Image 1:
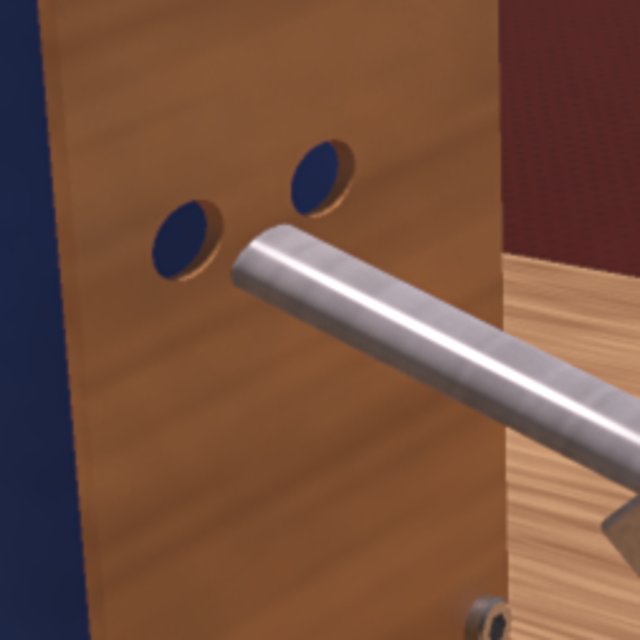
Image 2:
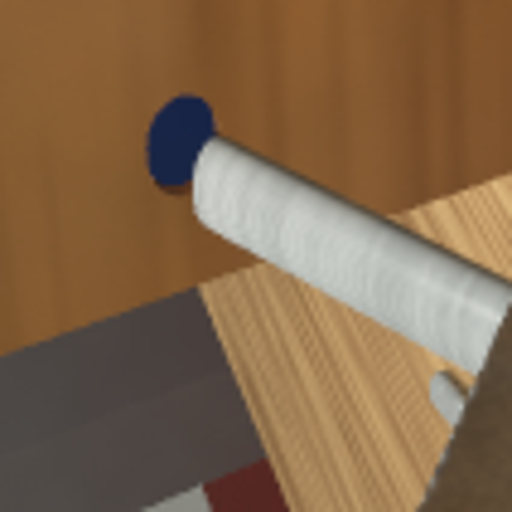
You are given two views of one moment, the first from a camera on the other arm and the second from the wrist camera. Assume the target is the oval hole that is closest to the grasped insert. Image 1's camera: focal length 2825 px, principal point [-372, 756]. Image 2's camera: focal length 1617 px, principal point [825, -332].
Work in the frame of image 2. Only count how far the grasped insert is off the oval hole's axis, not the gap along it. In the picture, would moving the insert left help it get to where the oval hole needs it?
Yes
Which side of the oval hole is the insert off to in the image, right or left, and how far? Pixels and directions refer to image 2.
Right, 1 mm
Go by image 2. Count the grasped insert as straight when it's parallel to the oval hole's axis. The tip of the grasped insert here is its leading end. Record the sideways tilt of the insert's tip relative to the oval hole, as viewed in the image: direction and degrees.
Left, 21°
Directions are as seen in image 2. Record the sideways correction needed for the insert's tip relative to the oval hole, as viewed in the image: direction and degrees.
Right, 21°
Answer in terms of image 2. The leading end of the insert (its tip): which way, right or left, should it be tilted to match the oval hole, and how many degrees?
Right, 21°
